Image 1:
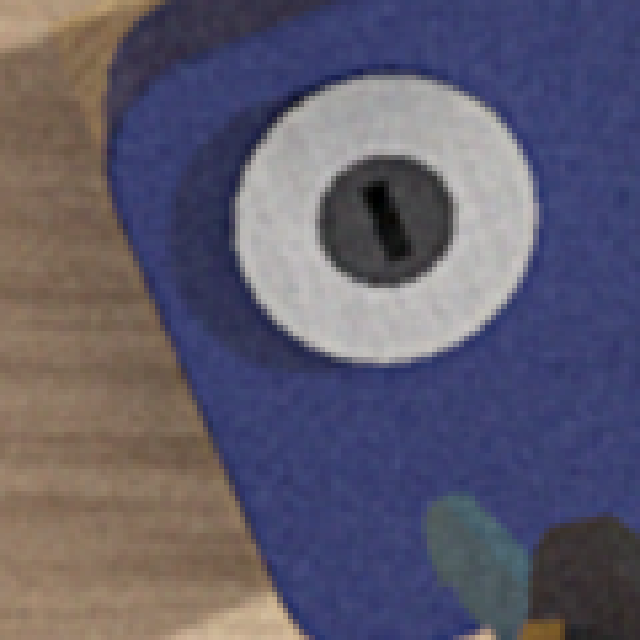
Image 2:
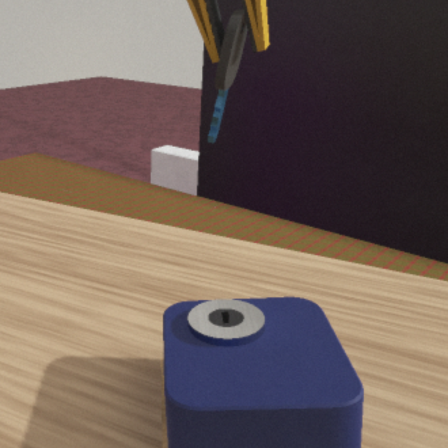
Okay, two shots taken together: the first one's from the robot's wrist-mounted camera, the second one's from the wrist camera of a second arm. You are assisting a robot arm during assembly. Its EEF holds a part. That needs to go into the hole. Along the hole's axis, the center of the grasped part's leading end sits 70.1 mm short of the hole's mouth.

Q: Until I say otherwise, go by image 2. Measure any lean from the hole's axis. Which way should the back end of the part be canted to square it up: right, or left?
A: It should be canted left.
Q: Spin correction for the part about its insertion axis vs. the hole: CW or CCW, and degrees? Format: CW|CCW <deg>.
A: CCW 17
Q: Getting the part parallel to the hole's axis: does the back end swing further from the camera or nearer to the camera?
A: Further
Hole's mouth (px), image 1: (386, 221)
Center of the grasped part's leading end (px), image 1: (438, 526)
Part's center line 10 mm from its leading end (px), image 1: (491, 584)
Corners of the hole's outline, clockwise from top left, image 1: (357, 187), (385, 177), (414, 254), (387, 265)
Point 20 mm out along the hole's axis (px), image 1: (408, 287)
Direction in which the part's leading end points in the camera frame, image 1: [-0.41, -0.46, 0.79]
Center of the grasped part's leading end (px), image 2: (211, 141)
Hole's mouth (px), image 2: (226, 317)
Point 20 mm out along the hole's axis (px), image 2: (224, 270)
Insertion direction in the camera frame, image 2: [0.08, 0.95, 0.29]
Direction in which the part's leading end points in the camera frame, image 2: [-0.15, 0.90, 0.40]
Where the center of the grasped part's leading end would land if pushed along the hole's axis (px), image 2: (217, 317)
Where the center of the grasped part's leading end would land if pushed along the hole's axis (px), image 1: (353, 233)
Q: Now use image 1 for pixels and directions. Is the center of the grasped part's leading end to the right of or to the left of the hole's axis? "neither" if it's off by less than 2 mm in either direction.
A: Left
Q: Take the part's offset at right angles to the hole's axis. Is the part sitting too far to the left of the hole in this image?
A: Yes
